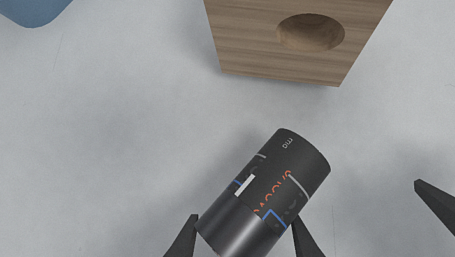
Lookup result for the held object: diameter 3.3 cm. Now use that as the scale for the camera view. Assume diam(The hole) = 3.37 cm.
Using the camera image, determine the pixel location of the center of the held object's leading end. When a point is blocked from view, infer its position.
(303, 150)
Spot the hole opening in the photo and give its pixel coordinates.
(309, 35)
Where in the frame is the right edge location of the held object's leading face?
(331, 171)
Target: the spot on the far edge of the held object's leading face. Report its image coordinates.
(299, 159)
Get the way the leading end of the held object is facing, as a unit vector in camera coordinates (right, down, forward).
[0.66, -0.69, 0.30]
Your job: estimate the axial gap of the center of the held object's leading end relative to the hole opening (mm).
53.1
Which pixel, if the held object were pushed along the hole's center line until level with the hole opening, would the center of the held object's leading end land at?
(311, 58)
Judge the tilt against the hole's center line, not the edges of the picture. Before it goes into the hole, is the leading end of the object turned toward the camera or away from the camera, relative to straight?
away
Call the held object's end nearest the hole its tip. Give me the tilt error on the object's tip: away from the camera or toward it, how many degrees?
Away from the camera, 9°
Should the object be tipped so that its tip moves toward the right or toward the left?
Its tip should move toward the left.
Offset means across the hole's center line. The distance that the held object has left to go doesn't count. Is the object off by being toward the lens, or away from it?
Away from the lens, 22.9 mm.
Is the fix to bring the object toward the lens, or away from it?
Toward the lens, 22.9 mm.
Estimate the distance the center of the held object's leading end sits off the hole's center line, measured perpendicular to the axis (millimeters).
23.0
